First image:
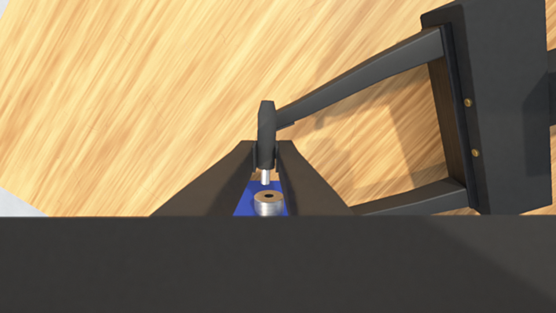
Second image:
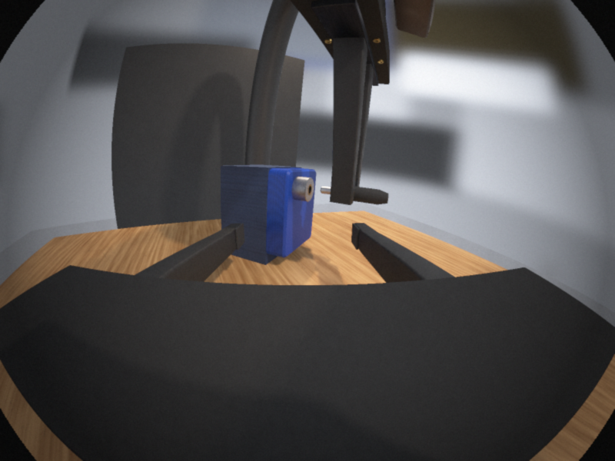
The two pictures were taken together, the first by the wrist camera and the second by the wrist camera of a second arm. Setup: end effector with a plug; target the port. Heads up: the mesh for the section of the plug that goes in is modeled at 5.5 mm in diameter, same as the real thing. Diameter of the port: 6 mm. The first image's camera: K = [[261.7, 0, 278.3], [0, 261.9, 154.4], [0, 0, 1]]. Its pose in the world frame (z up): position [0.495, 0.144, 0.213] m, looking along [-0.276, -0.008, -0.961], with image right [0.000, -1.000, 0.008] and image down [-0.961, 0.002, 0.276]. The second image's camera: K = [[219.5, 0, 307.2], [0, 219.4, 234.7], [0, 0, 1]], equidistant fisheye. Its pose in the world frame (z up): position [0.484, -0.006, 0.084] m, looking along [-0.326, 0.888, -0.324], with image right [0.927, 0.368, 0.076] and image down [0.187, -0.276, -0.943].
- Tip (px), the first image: [265, 183]
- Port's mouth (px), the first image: [268, 195]
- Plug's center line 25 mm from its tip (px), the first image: [266, 144]
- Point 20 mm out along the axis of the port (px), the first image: [268, 165]
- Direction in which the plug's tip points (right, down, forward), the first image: [-0.04, 0.95, 0.30]
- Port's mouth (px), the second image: [309, 189]
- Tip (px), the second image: [321, 189]
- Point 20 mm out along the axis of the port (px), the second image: [335, 193]
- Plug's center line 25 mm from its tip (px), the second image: [353, 193]
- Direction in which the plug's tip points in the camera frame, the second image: [-0.91, -0.17, 0.37]
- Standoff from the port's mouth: 8 mm
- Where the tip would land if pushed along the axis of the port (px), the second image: [310, 188]
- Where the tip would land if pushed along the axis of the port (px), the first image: [265, 196]
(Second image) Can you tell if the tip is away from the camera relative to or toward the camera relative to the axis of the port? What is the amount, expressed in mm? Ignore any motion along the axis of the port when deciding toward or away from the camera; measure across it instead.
2 mm away
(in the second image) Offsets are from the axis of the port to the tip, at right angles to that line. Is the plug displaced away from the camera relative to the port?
Yes
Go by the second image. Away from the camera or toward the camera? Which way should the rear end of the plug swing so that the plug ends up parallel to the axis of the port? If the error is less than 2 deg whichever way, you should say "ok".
Away
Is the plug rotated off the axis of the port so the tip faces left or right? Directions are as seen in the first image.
Left
